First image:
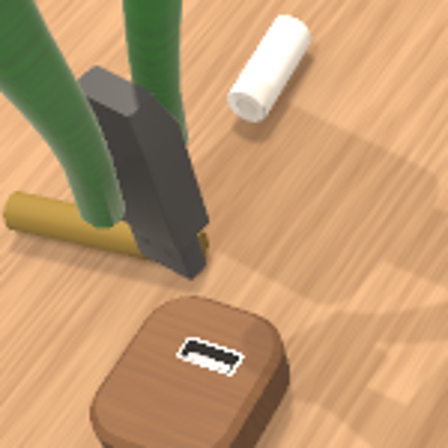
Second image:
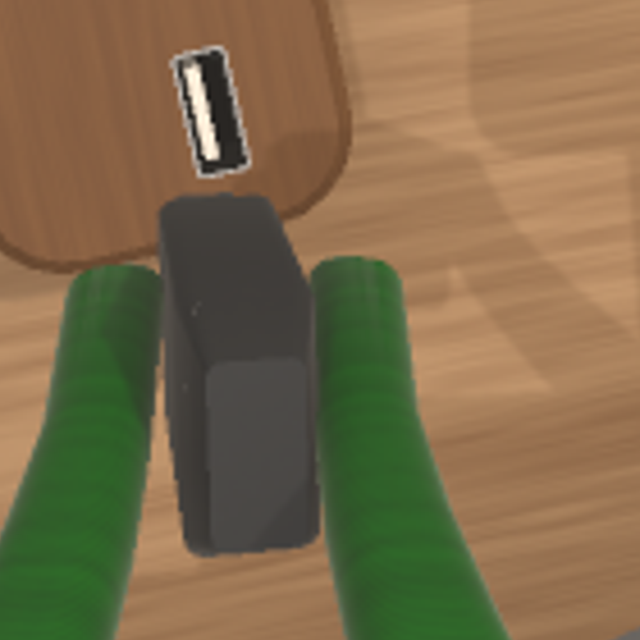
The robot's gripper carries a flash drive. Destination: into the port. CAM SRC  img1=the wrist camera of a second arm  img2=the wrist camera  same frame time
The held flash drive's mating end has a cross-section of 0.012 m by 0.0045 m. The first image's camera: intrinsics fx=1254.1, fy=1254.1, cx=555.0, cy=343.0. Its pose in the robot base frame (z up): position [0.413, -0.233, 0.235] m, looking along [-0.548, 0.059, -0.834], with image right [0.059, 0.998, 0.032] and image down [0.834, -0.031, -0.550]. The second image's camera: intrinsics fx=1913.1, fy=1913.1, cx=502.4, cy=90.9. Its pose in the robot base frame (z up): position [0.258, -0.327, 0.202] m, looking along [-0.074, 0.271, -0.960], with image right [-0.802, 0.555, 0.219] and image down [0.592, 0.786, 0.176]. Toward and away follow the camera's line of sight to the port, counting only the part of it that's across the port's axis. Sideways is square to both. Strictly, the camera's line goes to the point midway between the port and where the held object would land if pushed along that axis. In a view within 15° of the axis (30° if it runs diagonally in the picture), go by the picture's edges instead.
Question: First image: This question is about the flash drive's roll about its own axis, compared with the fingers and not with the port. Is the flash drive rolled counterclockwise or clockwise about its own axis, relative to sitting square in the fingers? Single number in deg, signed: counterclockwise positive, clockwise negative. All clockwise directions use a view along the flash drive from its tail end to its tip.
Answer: 0
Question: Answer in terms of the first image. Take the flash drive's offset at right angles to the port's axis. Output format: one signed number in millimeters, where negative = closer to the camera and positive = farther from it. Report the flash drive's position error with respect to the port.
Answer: -6
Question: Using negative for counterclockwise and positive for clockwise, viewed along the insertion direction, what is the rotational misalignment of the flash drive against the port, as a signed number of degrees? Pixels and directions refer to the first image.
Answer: +11°
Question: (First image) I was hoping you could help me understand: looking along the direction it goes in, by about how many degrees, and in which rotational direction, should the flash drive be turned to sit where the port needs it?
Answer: 11° counterclockwise
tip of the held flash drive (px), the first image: (173, 259)
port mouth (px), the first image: (210, 355)
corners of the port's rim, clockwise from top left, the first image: (189, 338), (241, 356), (230, 373), (178, 355)
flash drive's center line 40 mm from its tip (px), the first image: (115, 100)
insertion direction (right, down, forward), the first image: [-0.03, 0.55, 0.83]
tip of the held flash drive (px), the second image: (207, 266)
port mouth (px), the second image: (211, 112)
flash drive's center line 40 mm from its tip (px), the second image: (255, 443)
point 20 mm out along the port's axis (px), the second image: (227, 154)
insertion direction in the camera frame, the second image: [-0.22, -0.18, 0.96]
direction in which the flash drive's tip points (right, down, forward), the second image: [-0.22, -0.18, 0.96]
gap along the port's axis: 40 mm
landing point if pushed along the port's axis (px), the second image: (178, 159)
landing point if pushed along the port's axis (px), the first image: (217, 377)
